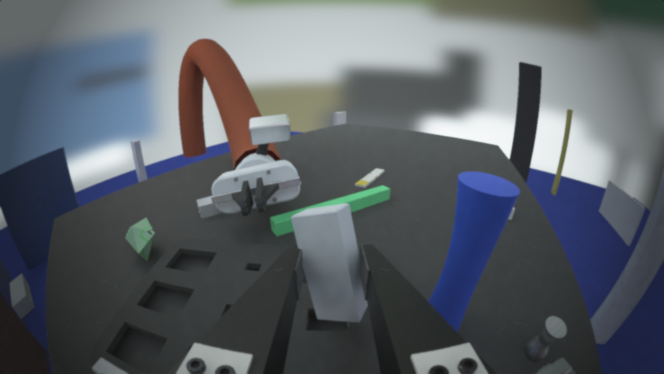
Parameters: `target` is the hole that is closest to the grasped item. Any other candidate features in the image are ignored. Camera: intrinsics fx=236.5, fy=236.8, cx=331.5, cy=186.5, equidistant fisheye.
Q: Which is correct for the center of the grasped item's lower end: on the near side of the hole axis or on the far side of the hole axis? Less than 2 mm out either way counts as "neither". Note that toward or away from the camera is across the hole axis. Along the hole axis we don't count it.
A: Near side

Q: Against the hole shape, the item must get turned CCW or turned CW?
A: CCW

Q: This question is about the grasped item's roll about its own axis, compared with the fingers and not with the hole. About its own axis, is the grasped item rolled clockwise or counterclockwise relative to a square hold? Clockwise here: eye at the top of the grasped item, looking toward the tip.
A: Clockwise

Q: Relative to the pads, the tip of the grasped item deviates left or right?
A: Right

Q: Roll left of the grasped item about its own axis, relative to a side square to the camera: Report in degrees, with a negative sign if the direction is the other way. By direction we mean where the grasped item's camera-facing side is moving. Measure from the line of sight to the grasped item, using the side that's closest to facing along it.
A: 28

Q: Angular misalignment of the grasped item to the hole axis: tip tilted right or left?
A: Right

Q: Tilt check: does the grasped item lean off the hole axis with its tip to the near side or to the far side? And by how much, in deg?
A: Near side, 18°

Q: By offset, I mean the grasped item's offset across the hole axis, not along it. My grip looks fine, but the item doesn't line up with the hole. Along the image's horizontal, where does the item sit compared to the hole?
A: To the right of it.
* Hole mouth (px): (327, 319)
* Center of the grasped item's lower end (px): (343, 313)
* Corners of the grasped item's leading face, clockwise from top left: (330, 304), (366, 306), (358, 322), (319, 319)
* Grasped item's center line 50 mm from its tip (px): (325, 232)
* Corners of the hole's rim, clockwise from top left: (308, 308), (347, 308), (348, 330), (306, 329)
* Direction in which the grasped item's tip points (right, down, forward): [0.20, 0.98, 0.06]
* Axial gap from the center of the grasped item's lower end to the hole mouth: 13.9 mm
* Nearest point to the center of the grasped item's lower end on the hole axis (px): (327, 306)
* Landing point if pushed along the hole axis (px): (342, 326)
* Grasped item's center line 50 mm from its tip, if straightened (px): (346, 244)
